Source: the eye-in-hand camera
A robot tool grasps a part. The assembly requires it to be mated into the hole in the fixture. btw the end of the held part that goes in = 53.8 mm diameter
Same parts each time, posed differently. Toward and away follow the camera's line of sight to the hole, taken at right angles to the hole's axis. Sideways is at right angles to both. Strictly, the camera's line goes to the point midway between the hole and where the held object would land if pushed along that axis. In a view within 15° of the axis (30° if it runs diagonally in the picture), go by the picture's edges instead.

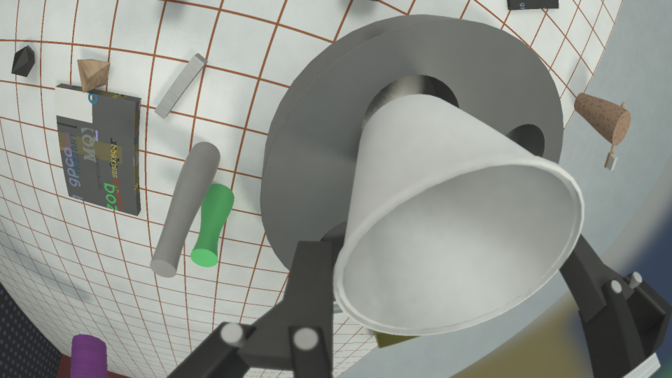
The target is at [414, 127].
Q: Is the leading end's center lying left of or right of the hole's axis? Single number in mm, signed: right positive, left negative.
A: -7

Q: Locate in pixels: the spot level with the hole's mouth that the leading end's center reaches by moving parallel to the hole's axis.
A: [403, 133]

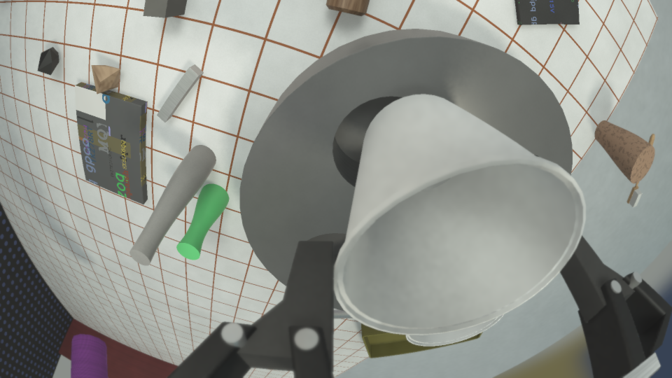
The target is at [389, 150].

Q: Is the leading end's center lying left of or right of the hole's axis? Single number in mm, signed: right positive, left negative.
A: +14

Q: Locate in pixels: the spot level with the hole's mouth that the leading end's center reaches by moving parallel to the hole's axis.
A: [415, 140]

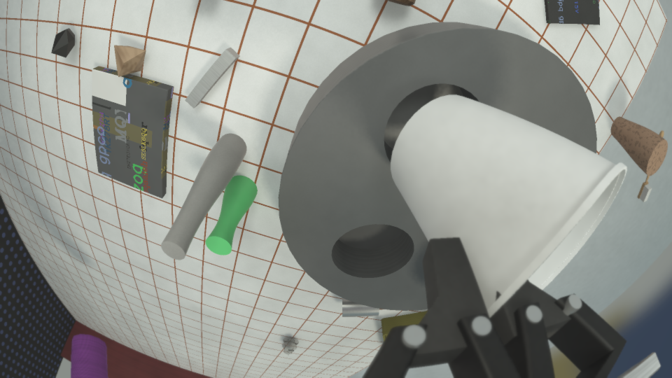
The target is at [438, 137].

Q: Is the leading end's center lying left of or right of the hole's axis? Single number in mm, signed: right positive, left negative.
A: -3

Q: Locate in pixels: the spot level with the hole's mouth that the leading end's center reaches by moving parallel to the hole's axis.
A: [432, 137]

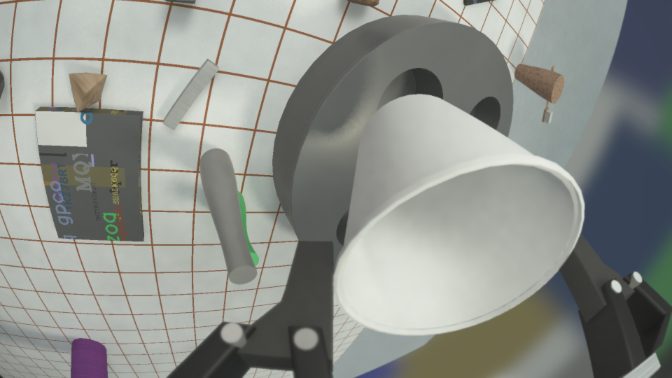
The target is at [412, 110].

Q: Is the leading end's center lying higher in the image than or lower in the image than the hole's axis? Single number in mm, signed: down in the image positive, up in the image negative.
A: +17

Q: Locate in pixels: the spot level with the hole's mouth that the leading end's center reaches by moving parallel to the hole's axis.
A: [369, 115]

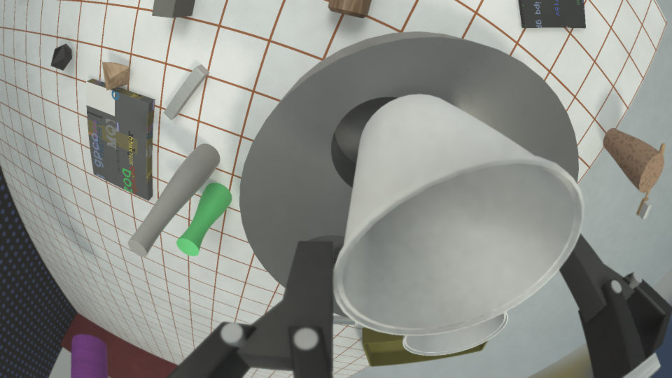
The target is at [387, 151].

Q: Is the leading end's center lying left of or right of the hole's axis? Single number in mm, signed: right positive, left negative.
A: +13

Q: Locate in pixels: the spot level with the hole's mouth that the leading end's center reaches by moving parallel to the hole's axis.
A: [413, 143]

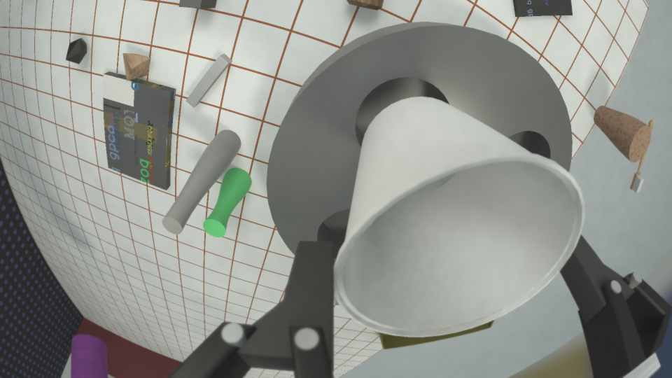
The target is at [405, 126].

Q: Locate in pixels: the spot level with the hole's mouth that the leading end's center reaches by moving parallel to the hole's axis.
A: [405, 127]

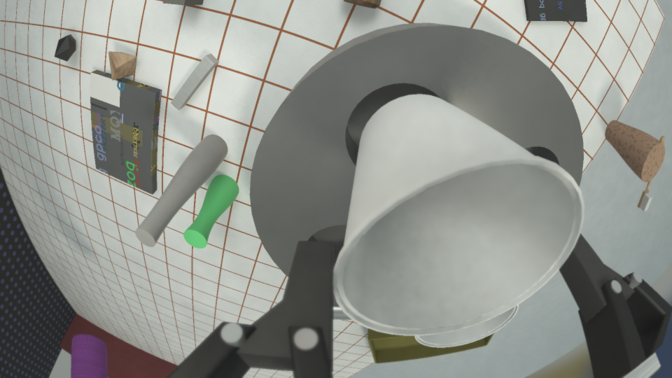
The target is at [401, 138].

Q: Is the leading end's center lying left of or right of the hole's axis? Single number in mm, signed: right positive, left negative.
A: +4

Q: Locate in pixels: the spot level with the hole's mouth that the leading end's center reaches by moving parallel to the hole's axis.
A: [411, 139]

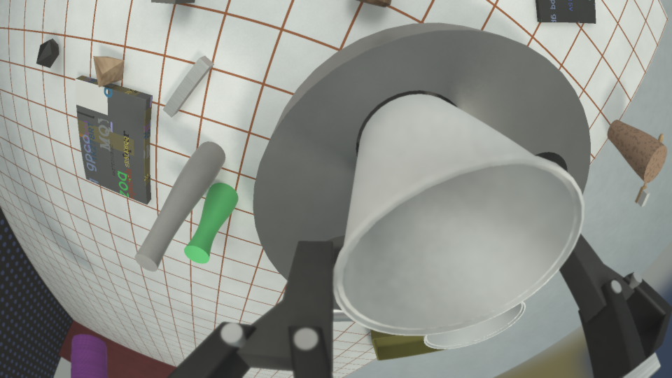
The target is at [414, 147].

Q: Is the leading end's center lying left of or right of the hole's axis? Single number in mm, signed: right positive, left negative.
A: 0

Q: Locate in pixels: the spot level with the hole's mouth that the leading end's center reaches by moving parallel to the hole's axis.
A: [414, 147]
